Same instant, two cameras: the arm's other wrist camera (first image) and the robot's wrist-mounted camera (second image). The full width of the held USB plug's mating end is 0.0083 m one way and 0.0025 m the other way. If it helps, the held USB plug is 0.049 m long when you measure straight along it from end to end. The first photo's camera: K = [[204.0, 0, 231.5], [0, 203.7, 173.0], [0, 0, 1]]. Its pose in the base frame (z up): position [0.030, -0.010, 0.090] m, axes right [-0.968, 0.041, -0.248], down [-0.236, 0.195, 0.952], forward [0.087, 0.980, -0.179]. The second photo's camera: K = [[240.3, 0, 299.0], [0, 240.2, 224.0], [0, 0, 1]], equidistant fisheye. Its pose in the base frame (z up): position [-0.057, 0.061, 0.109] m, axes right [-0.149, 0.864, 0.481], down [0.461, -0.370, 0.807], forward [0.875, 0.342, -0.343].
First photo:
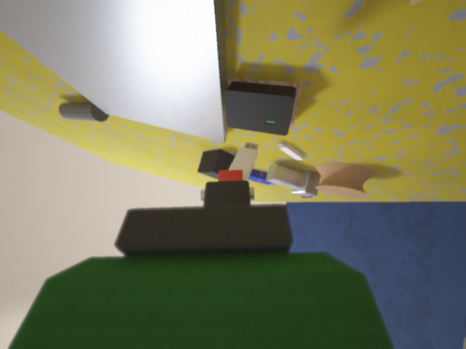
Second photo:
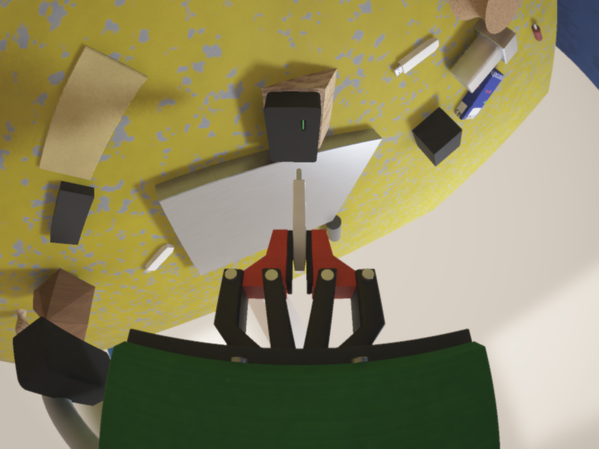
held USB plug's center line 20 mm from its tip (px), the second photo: (299, 209)
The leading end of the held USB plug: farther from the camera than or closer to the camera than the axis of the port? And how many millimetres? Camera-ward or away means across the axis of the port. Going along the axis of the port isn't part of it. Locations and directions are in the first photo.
0.2 mm closer
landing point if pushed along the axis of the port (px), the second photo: (300, 132)
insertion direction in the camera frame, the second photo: [0.02, -0.92, 0.39]
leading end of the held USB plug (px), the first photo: (252, 144)
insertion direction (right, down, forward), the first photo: [0.32, -0.71, 0.63]
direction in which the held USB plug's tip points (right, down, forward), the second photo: [-0.01, -0.94, 0.35]
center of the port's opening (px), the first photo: (270, 122)
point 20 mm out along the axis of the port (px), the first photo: (264, 140)
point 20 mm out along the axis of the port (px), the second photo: (302, 153)
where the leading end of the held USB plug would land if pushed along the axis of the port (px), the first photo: (262, 119)
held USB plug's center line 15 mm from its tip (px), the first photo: (244, 161)
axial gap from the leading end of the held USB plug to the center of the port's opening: 28.1 mm
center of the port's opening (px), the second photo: (303, 125)
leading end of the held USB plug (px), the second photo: (299, 172)
